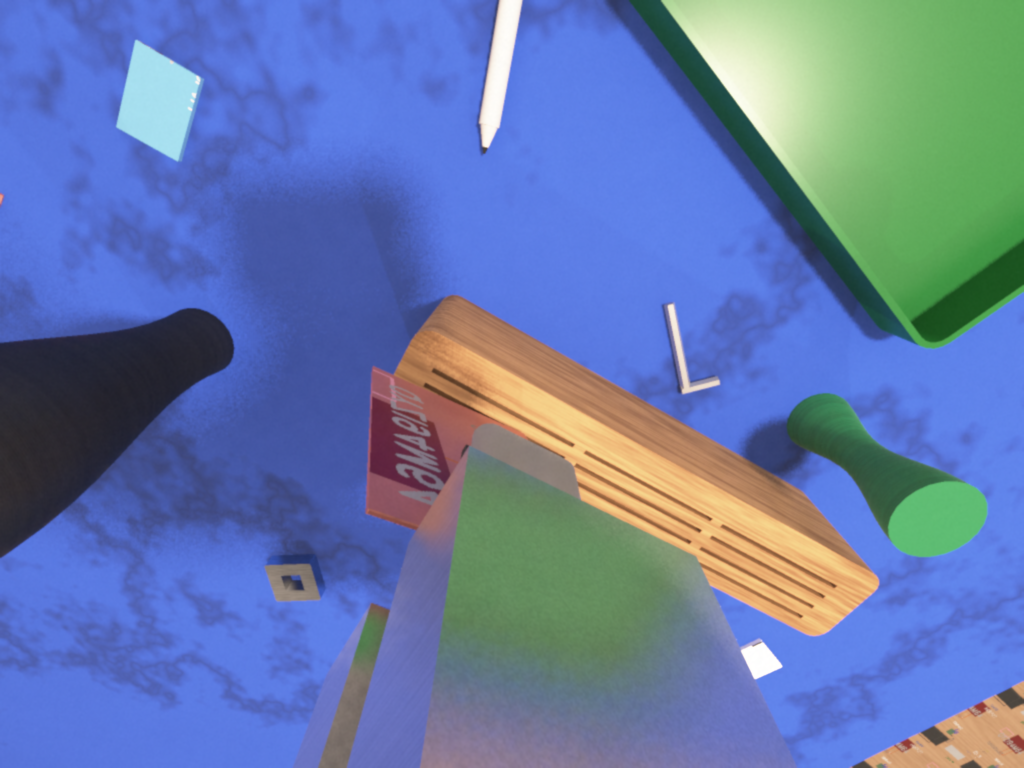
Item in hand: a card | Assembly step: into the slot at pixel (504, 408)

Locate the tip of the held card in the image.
[452, 402]
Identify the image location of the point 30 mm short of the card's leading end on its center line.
[468, 436]
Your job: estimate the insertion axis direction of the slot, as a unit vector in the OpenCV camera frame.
[0.04, -0.38, 0.93]
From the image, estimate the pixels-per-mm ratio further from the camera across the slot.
2.7
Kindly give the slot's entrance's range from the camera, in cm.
16.6 cm
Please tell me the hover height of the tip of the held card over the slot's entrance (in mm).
8 mm
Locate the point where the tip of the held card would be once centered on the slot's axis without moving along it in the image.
[503, 418]
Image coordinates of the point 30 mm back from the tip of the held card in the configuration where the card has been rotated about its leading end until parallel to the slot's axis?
[434, 449]
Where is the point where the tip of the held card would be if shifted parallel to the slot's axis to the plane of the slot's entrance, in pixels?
[455, 393]
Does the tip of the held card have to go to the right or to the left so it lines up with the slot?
Right
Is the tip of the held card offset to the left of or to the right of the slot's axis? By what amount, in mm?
Left, 17 mm
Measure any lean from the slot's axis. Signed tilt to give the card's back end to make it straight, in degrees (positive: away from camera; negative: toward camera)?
+10°
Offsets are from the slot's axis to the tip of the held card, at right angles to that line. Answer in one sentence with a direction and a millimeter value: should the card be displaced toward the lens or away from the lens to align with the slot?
It should be displaced 1 mm away from the lens.
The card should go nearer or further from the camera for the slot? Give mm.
Further, 1 mm.
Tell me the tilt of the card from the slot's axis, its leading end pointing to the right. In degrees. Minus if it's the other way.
-15
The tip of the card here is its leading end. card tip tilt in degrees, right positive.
-15
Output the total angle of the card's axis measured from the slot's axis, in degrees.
18°
